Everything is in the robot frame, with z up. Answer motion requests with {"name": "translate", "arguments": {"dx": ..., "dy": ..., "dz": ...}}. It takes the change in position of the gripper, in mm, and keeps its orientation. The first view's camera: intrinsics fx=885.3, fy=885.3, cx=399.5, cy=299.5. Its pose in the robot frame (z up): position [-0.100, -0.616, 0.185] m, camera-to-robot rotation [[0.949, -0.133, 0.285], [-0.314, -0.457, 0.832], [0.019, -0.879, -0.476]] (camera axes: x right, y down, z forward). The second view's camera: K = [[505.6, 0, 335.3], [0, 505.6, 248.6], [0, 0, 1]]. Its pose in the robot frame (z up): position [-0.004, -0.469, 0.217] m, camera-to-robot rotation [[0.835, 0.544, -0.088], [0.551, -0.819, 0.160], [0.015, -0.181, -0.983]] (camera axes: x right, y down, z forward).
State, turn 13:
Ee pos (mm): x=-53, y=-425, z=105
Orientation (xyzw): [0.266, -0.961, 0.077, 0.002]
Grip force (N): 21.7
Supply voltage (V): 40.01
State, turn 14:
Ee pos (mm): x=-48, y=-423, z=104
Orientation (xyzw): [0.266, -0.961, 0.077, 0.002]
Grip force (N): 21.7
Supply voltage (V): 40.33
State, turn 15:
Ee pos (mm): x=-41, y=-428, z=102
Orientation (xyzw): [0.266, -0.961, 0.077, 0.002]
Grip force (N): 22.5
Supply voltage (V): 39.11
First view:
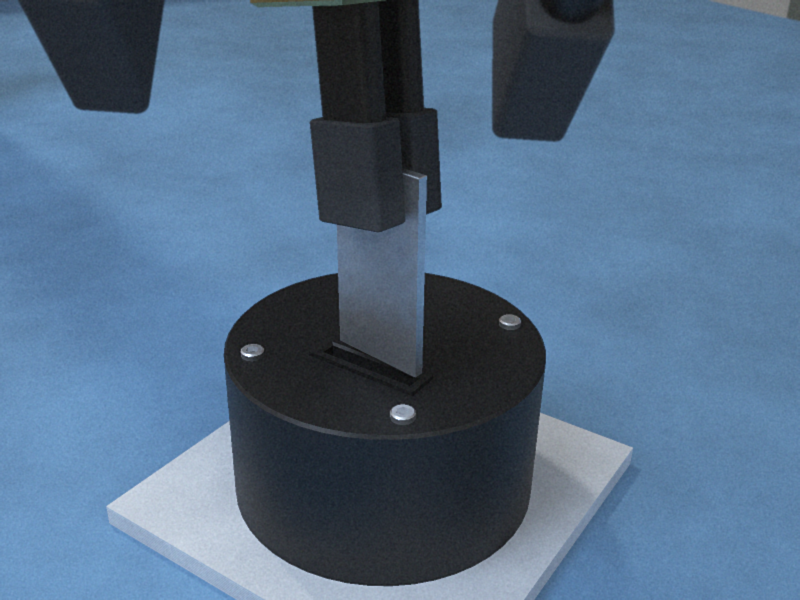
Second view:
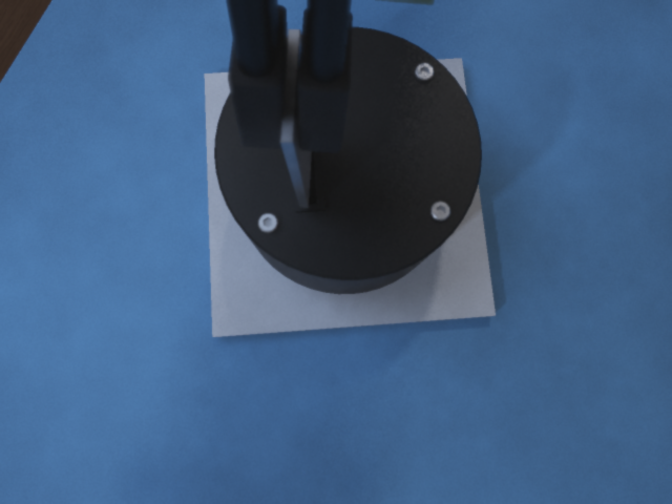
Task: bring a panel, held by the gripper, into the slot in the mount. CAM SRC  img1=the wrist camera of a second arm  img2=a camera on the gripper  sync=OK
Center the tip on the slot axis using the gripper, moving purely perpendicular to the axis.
{"name": "translate", "arguments": {"dx": -2, "dy": 3, "dz": 0}}

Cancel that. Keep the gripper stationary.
{"name": "translate", "arguments": {"dx": 0, "dy": 0, "dz": 0}}
